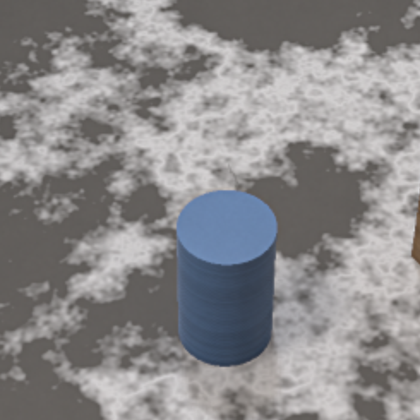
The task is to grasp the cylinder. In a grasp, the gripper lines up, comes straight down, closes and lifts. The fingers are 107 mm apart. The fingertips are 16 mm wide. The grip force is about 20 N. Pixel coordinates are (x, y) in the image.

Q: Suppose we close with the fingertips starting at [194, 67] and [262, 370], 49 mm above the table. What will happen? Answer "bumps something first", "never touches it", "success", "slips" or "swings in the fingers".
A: never touches it
